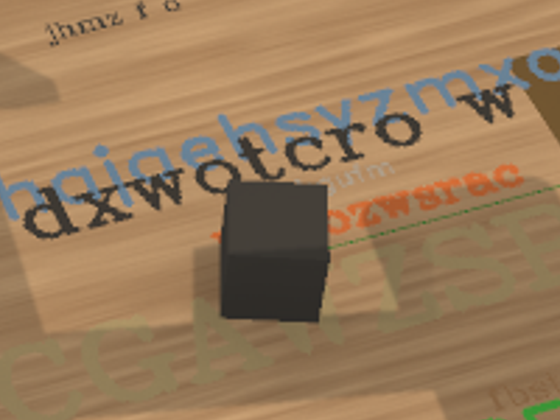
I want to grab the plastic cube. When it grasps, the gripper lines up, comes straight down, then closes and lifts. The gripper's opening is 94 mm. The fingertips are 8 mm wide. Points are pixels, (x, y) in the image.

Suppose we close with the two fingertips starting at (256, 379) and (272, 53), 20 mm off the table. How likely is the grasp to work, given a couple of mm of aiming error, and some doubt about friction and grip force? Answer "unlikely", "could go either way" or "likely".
could go either way
